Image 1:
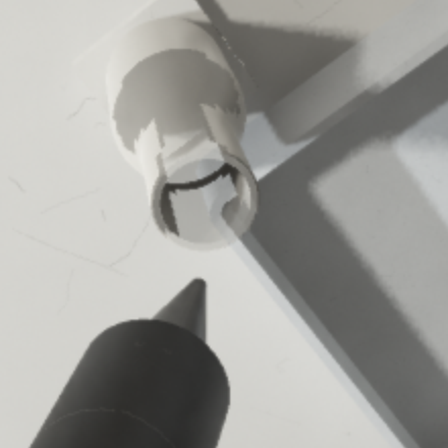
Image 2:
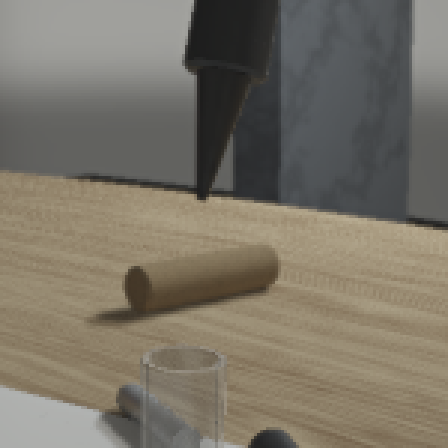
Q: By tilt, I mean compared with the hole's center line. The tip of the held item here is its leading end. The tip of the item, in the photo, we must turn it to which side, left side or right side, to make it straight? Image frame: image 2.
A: right
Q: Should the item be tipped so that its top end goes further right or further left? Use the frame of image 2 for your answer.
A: left
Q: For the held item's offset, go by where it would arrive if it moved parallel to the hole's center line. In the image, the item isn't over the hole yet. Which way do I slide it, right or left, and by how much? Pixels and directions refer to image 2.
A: Left, 3 mm
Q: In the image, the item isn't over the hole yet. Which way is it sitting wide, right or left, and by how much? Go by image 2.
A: Right, 3 mm
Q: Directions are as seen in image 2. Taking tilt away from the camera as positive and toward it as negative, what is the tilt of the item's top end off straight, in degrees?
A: +13°
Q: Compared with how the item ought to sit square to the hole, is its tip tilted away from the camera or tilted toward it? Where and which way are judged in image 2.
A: Toward it
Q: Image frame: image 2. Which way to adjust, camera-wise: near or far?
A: Near.
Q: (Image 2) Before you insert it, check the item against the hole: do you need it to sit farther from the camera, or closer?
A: Closer
